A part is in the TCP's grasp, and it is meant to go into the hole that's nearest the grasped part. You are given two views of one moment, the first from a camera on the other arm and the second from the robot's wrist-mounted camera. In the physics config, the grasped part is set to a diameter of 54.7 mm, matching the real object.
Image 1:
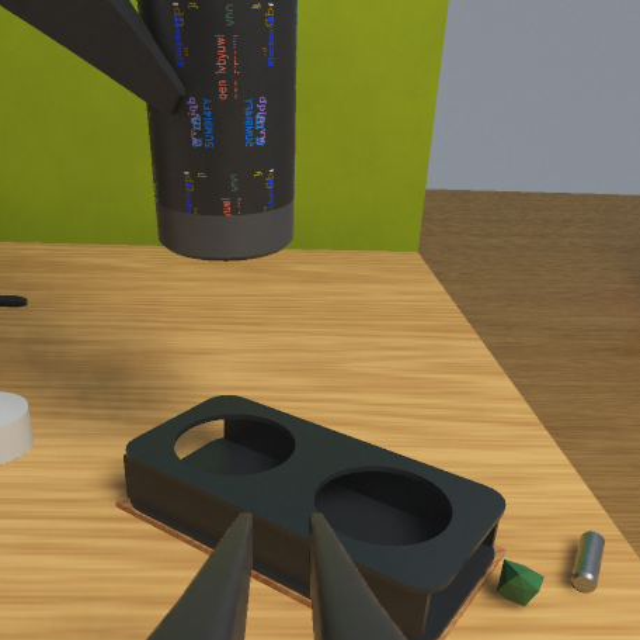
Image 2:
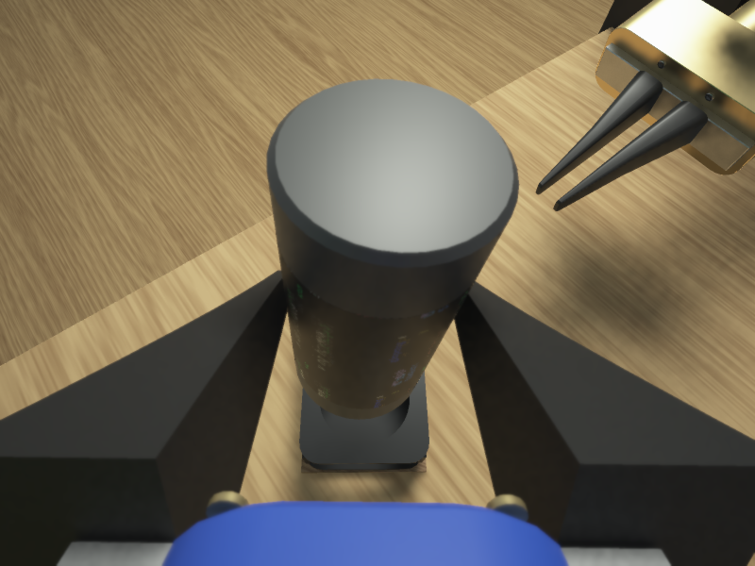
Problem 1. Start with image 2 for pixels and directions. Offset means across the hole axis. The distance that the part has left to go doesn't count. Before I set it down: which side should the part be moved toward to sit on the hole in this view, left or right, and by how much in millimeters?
Right, 3.9 millimeters
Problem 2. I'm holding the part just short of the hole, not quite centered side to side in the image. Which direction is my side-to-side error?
Leftward.
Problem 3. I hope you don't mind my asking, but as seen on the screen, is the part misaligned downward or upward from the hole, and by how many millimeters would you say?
Downward, 7.2 mm
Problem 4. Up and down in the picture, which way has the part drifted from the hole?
Down
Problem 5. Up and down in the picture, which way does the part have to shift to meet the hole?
Up
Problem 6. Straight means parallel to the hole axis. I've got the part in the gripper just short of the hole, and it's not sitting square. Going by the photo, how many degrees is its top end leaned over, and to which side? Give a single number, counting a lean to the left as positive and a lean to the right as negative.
-4°
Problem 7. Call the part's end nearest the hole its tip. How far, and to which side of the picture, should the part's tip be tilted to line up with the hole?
4° to the right
